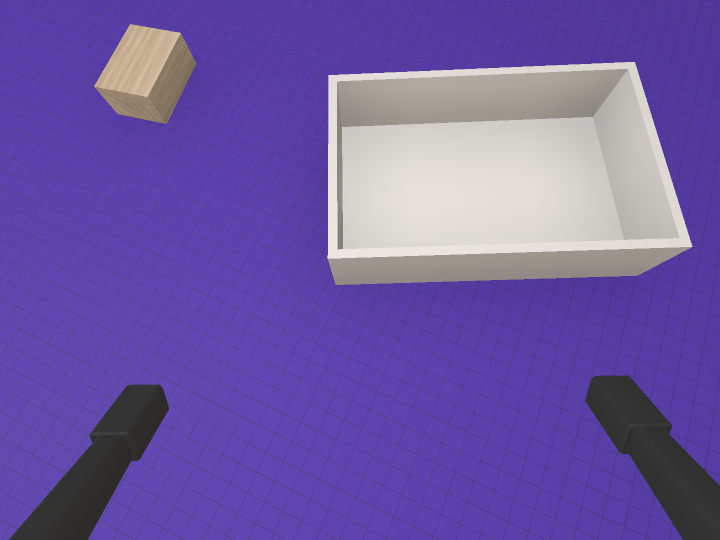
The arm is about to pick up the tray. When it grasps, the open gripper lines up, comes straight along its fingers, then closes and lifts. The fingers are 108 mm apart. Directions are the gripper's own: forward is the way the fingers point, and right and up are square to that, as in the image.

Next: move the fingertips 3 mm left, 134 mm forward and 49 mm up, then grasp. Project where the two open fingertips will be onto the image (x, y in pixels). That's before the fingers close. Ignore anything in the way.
(254, 132) and (470, 124)

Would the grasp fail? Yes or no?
No
